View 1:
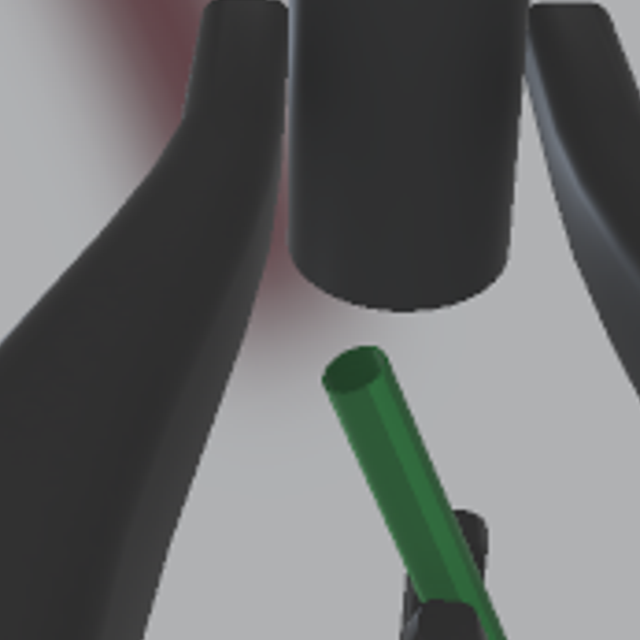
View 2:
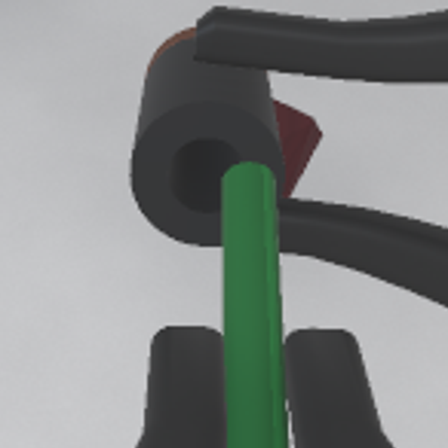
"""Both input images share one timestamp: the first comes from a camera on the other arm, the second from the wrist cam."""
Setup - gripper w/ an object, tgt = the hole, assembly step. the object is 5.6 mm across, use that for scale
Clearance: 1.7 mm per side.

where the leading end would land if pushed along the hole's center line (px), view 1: (357, 271)
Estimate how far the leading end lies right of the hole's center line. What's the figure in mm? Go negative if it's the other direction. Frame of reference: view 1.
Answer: -3
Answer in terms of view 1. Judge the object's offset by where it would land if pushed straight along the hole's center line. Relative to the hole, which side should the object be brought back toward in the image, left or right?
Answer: Right
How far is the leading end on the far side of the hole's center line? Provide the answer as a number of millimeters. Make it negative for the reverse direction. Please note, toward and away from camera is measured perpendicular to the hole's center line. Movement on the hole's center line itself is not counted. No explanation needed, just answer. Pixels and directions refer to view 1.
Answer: -4
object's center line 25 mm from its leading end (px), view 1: (451, 589)
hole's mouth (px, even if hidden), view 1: (398, 241)
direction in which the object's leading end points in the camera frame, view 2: [0.00, -0.72, 0.69]
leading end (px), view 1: (354, 369)
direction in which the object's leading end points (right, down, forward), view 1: [-0.33, -0.86, -0.38]
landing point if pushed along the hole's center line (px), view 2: (245, 152)
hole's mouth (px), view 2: (207, 176)
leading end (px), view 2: (248, 182)
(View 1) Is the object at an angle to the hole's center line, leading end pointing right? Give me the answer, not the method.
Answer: no
